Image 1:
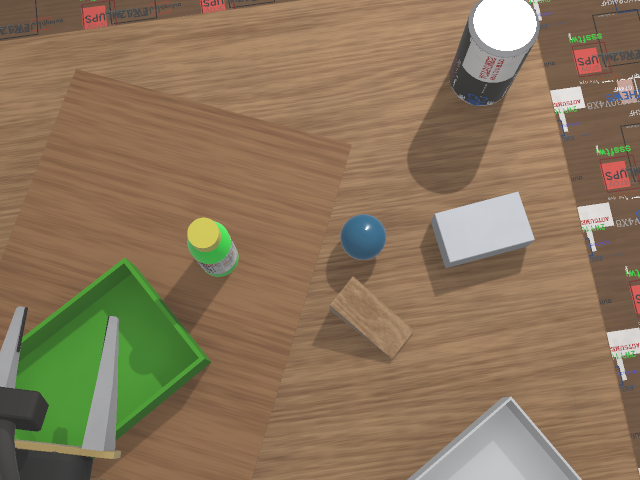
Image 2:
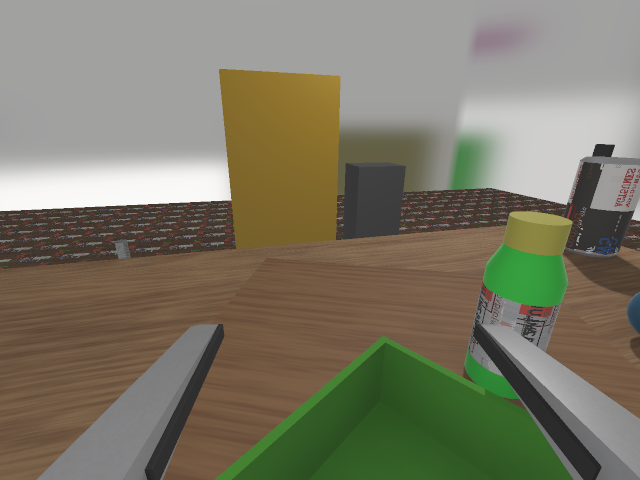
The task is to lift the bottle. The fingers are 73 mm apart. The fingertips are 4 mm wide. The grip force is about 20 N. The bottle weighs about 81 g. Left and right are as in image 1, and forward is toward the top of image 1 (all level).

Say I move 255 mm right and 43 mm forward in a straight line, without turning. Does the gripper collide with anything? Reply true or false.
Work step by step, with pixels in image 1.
Path of the gripper's tip: [67, 311] to [357, 263]
Height above the table: 96 mm to 96 mm
Nothing is in the way.
Answer: false
